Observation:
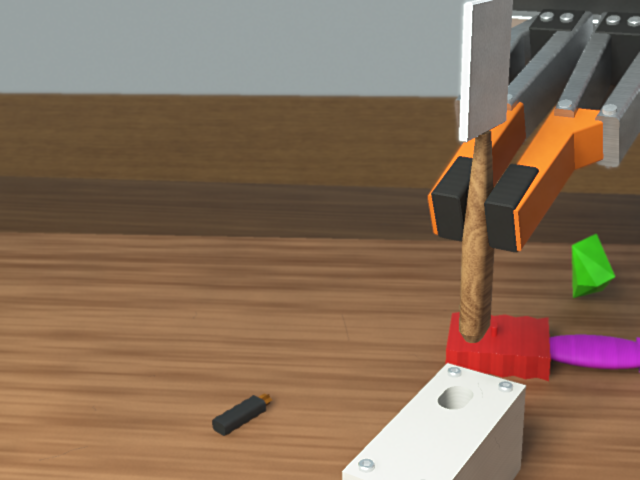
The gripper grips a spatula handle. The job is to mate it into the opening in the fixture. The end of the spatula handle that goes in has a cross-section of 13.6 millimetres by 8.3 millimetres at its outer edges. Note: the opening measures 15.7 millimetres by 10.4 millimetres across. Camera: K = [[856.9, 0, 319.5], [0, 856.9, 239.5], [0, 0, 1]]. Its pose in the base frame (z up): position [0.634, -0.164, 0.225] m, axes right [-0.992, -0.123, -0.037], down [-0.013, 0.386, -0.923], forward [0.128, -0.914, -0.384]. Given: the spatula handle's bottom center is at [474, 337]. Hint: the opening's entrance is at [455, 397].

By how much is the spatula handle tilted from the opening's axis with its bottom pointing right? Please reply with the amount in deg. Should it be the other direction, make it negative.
-0.5
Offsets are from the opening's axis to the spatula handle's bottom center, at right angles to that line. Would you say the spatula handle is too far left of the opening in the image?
No
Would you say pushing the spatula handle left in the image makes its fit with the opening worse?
No
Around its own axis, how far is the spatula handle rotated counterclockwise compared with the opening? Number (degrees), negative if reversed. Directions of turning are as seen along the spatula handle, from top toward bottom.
0.0
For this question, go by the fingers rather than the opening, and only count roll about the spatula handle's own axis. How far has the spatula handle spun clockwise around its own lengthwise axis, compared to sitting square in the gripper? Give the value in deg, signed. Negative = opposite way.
0.0
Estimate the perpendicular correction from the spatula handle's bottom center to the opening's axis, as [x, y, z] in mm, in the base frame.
[5.6, -2.7, 0.0]
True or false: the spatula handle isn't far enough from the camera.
True
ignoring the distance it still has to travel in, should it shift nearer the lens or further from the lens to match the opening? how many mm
further from the lens, 2.4 mm
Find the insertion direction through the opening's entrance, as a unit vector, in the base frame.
[0.00, 0.00, -1.00]
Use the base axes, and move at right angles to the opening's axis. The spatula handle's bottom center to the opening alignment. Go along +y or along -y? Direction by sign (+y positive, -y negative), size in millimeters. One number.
-2.7
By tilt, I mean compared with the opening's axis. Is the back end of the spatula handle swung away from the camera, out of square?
Yes
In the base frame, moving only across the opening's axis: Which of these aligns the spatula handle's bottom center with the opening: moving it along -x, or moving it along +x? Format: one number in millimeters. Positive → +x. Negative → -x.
5.6
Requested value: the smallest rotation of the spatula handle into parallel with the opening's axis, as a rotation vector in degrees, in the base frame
[-2, 1, 0]
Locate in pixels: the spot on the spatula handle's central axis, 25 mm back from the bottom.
[477, 269]
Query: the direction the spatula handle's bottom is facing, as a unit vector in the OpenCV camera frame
[0.02, 0.93, 0.36]
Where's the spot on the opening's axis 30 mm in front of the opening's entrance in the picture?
[457, 322]
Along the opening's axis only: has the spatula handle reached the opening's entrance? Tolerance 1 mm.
No
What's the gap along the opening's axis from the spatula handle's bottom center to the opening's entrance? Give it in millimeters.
25.6 mm
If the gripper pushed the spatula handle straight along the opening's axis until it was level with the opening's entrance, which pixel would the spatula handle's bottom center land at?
[471, 402]
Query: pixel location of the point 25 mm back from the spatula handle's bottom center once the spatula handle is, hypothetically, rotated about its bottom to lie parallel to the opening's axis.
[476, 270]
